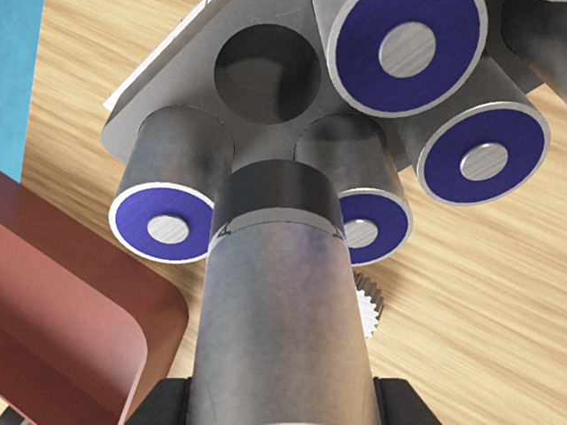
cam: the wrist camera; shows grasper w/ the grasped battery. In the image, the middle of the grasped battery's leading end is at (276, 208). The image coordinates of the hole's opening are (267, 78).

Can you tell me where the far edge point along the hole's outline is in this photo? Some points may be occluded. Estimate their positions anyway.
(269, 124)
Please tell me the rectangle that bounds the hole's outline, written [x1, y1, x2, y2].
[214, 23, 321, 124]
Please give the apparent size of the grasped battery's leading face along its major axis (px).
125 px
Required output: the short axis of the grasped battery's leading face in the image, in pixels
91 px
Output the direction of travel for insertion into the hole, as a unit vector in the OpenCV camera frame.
[-0.03, -0.69, 0.73]
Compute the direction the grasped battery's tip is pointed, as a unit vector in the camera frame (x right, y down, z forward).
[-0.03, -0.69, 0.73]
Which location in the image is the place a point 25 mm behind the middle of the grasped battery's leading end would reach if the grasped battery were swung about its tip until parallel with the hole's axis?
(279, 285)
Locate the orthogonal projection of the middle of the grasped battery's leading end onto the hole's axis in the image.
(268, 162)
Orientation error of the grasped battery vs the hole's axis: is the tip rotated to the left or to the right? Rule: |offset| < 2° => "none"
none
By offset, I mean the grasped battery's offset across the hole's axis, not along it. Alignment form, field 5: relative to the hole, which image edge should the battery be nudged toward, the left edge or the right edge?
Left edge
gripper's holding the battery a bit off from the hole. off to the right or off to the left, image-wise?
to the right
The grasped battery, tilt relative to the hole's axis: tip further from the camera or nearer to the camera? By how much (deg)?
0°
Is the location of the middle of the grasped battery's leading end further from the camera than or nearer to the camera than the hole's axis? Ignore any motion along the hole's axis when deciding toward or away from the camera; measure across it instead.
further
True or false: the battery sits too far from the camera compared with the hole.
True
